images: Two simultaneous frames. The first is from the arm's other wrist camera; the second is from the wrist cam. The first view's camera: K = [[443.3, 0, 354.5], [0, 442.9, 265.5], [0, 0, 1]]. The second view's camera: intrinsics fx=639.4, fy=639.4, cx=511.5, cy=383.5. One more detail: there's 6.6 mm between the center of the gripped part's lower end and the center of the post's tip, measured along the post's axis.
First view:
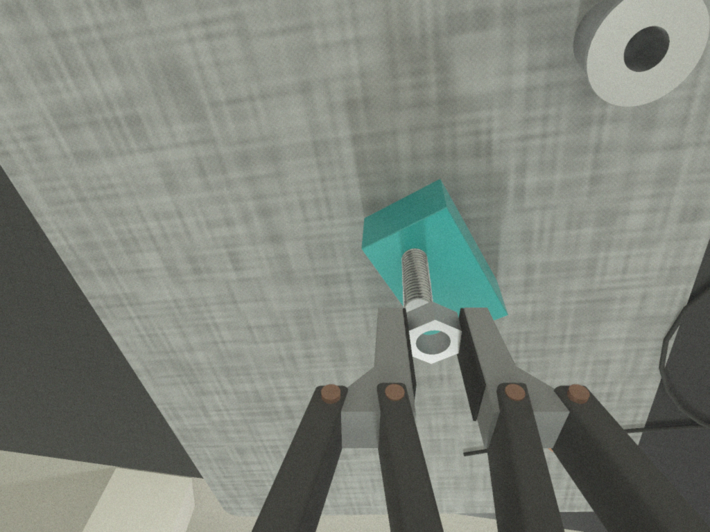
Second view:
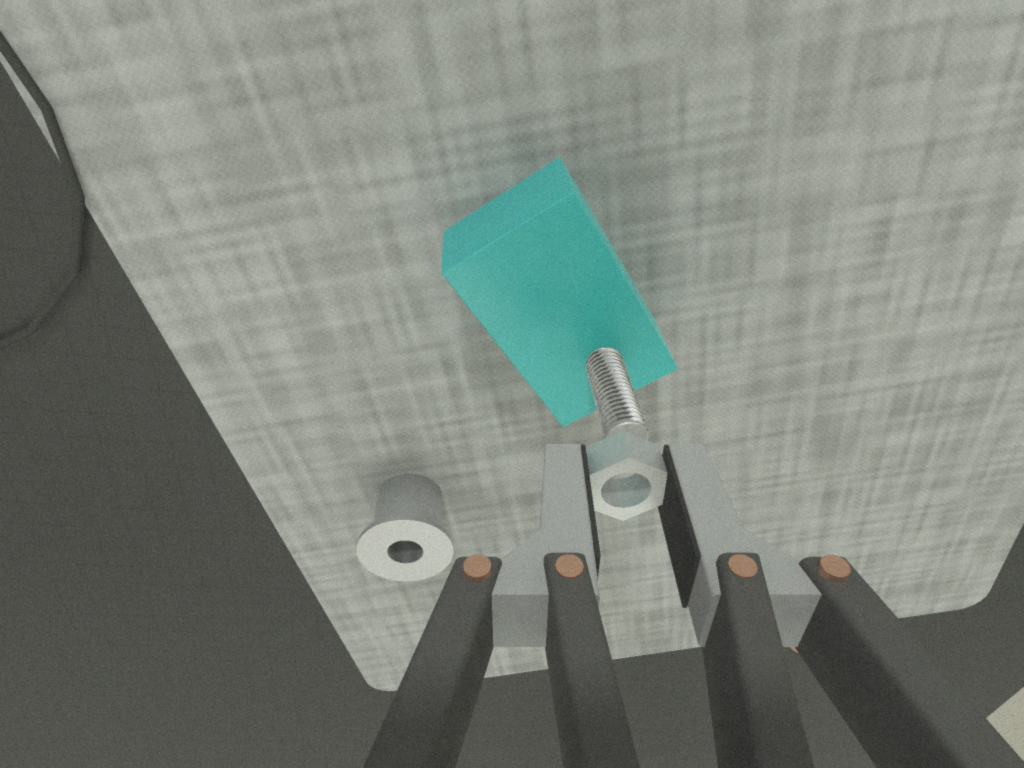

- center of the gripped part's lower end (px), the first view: (429, 323)
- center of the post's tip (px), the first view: (418, 310)
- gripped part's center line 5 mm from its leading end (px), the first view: (431, 334)
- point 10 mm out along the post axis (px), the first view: (420, 331)
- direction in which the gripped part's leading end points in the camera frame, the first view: [0.02, -0.59, 0.81]
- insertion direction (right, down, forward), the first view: [0.06, -0.58, 0.81]
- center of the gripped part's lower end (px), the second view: (619, 461)
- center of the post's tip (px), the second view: (627, 438)
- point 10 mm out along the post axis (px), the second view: (637, 470)
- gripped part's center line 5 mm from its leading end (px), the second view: (623, 478)
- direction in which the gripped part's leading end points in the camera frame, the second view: [-0.02, -0.59, 0.80]
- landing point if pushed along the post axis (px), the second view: (613, 441)
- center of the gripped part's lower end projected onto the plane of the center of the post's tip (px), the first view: (428, 309)
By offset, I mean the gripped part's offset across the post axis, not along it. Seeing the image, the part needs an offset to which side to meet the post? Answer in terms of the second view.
The right
